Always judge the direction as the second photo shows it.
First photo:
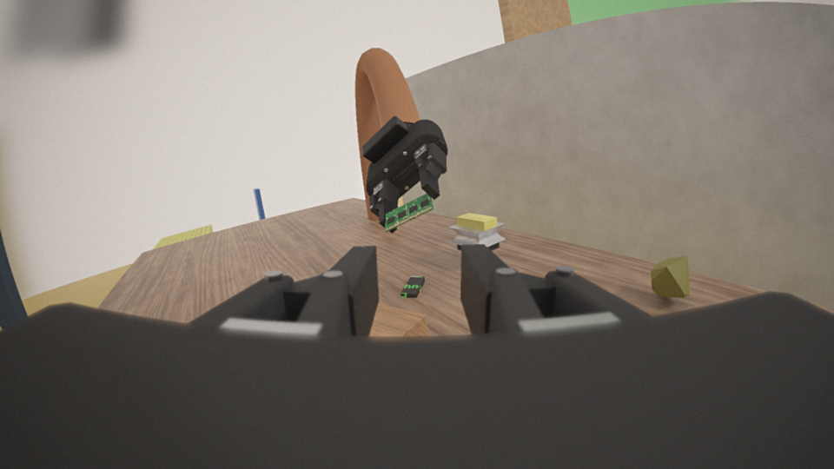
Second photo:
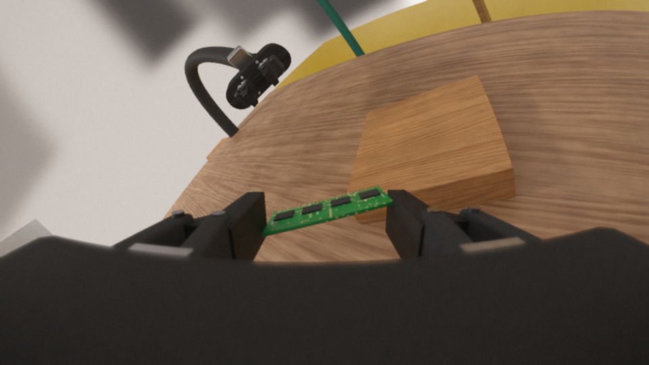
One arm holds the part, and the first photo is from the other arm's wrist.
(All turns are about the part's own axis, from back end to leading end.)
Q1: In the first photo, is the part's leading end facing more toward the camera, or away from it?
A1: Toward
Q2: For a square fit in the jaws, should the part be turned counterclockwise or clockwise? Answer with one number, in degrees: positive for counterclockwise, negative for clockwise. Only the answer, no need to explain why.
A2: -14
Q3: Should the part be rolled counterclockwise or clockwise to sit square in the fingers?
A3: Clockwise
